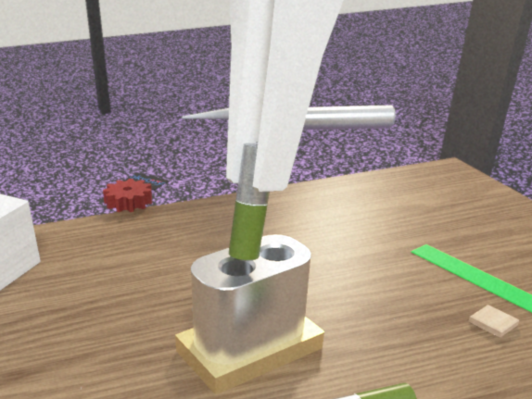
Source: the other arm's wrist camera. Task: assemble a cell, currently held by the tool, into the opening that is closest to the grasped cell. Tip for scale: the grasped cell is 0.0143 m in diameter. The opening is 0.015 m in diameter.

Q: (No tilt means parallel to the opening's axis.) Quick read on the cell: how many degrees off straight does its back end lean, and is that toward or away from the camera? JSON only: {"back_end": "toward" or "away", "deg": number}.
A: {"back_end": "away", "deg": 14}
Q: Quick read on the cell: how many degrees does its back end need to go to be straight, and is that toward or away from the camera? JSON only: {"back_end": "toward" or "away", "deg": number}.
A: {"back_end": "toward", "deg": 14}
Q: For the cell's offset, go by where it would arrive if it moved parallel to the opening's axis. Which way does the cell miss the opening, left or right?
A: right
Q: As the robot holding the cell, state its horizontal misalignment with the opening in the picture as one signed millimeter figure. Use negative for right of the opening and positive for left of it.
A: -3 mm
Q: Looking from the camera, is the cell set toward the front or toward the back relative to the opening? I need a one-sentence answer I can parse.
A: It is set toward the front.
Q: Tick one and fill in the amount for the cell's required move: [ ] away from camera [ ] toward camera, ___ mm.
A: Away from camera, 2 mm
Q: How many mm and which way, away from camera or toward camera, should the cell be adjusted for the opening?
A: 2 mm away from the camera.
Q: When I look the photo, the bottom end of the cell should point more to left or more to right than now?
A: right
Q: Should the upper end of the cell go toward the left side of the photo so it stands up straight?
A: Yes
